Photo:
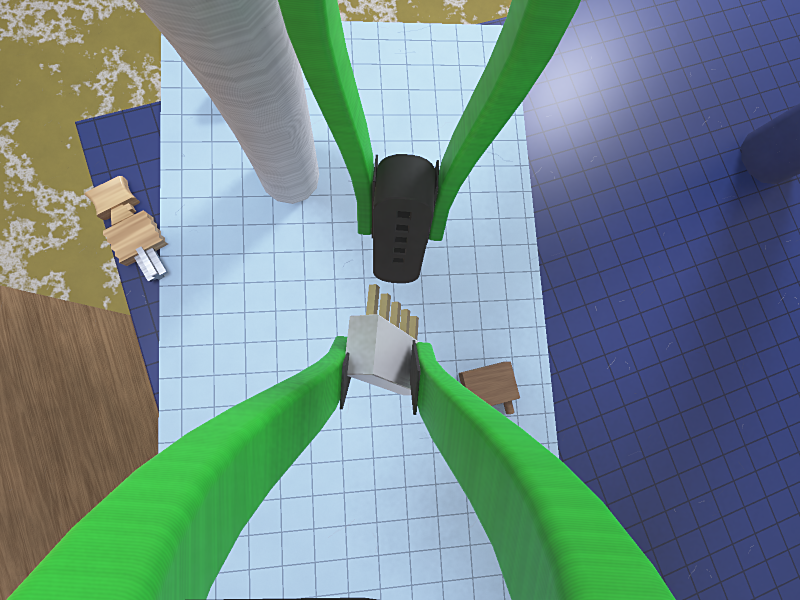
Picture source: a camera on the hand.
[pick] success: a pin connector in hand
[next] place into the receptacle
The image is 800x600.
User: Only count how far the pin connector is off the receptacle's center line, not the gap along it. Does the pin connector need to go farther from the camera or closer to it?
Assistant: Farther from the camera, by 2.2 mm.
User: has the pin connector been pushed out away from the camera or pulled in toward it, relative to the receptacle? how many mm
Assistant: pulled in toward the camera, 2.2 mm
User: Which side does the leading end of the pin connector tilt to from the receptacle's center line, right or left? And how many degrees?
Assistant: 0°
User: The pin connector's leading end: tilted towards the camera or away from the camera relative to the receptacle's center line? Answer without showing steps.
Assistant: towards
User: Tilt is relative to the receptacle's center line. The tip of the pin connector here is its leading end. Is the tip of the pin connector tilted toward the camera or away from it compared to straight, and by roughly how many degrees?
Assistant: Toward the camera, 3°
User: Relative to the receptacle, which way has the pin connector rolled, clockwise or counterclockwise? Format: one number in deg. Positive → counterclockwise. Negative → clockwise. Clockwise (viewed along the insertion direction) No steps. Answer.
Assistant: 26
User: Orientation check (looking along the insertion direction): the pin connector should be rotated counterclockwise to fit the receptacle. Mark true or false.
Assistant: False
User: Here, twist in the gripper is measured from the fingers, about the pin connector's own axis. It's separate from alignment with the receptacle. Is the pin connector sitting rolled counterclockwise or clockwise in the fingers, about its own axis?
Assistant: counterclockwise
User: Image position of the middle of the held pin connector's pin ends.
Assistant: (396, 302)
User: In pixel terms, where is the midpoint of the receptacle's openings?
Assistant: (400, 240)
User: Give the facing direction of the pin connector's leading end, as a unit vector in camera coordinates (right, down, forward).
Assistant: [0.07, -0.95, 0.31]
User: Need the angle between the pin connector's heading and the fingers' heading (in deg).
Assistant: 61°
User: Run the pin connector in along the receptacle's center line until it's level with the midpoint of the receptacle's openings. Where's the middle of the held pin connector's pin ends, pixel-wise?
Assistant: (401, 237)
